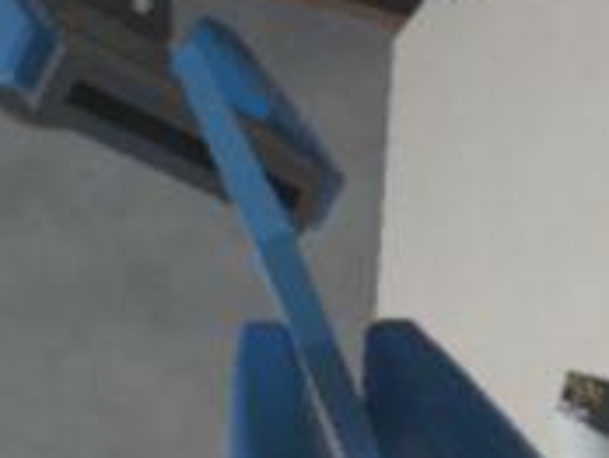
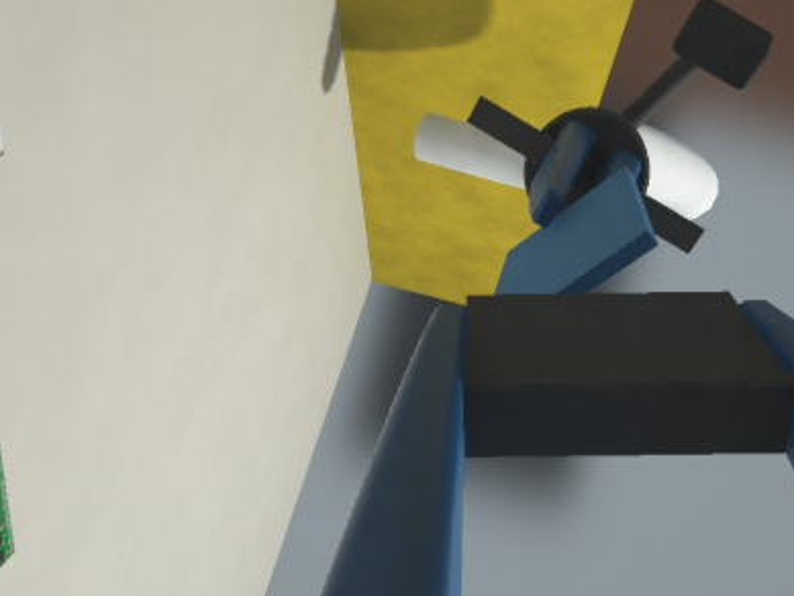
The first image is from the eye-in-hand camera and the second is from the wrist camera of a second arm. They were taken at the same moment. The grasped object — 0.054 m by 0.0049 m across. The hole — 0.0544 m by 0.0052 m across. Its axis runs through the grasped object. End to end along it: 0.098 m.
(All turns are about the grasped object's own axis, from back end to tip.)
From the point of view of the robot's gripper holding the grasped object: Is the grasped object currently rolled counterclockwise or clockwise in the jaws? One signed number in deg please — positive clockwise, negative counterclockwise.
-23

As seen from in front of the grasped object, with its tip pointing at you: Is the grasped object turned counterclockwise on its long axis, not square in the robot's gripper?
No

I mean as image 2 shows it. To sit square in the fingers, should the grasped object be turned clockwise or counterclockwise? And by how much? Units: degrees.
Counterclockwise, 23°

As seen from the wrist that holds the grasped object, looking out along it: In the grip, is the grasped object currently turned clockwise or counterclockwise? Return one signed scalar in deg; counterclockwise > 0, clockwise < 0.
23
